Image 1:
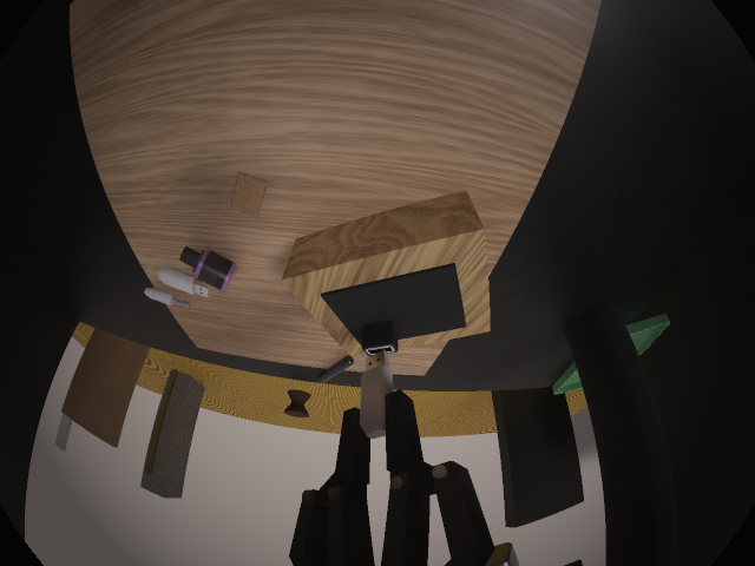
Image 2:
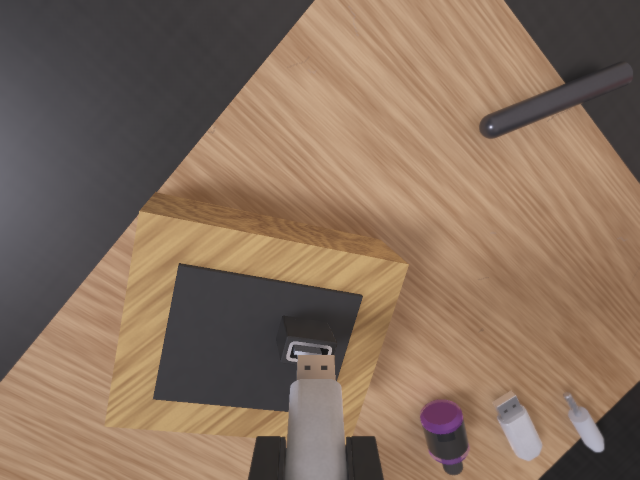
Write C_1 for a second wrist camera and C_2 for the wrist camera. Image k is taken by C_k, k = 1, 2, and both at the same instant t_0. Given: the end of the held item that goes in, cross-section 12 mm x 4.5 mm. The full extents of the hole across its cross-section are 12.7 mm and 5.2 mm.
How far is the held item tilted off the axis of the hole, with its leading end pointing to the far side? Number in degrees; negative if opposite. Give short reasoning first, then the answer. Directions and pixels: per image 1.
If it were straight, the held item would be seen about 64° from end-on
It's seen about 46° from end-on
Its tail end leans 64 - 46 = 18° to the near side, so its leading end points to the far side
So: 18

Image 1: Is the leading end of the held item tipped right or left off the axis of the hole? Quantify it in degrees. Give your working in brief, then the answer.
Leading end at [377, 356]
30 mm back along its center line: [377, 402]
If it were straight, that would be at [375, 410]
The difference has a component of 1.1 px right
At about 2.15 px/mm, that's 1.1 / 2.15 = 0.5 mm
Its tail end leans asin(0.5 / 30) = 1° that way, so its leading end points left
So: left, 1°

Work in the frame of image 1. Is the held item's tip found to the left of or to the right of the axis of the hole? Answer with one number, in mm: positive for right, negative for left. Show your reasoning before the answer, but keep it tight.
Leading end at [377, 356], hole at [380, 350]
Gap along the axis ≈ 3.3 mm
Pushed straight in, it lands at [377, 350]
Its miss has a component of 2.8 px left
Scale that way ≈ 1.87 px/mm
Offset = 2.8 / 1.87 = 1.5 mm
So: -1.5

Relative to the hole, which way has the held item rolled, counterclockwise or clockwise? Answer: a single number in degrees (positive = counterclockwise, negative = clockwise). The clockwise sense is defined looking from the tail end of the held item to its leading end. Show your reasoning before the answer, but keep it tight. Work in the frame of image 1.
Across its leading end, its midline runs from [368, 360] to [386, 351]
Matched to the hole, that would run from [366, 358] to [387, 353]
So it's rolled about 16° counterclockwise
So: 16

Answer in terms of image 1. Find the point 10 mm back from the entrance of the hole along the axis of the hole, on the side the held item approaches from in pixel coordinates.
[379, 367]

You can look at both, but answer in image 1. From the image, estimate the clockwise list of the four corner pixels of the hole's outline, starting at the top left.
[367, 349], [389, 346], [392, 350], [370, 354]

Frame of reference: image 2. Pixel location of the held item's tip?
[315, 359]

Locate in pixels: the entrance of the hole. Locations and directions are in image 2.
[309, 353]

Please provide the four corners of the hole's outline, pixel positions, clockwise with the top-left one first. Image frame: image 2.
[293, 344], [329, 348], [325, 362], [289, 357]

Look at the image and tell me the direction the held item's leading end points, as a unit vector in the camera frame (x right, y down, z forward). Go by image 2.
[0.00, -0.51, 0.86]

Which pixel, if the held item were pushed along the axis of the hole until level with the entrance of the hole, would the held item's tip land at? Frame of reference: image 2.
[314, 353]
